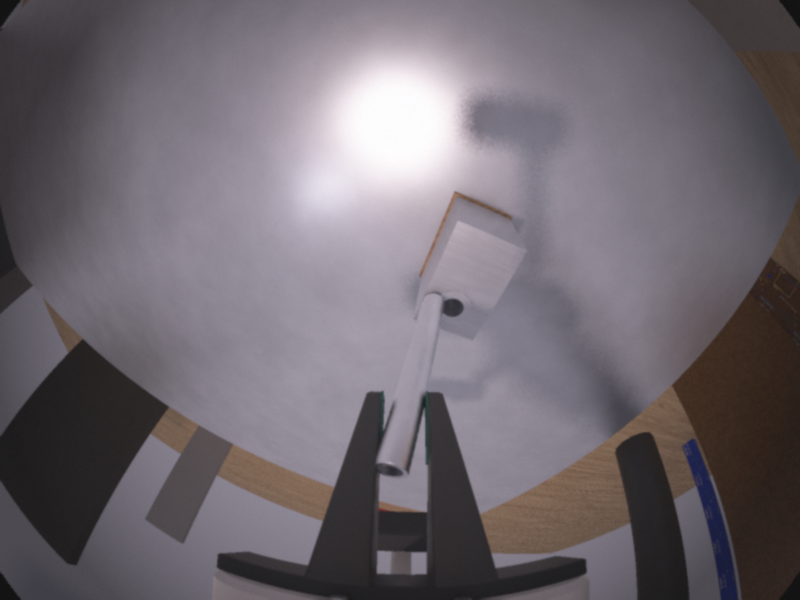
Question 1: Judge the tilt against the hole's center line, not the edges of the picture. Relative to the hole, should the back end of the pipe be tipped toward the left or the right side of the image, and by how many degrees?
Toward the right side, 3.8 degrees

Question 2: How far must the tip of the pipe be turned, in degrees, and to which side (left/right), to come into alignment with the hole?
3.8 degrees, left

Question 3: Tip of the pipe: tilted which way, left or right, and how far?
3.8° to the right

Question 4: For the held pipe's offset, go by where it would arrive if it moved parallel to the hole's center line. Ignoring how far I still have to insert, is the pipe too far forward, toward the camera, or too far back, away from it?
It's too far forward.

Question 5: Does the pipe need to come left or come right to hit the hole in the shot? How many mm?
Right, 10.6 mm
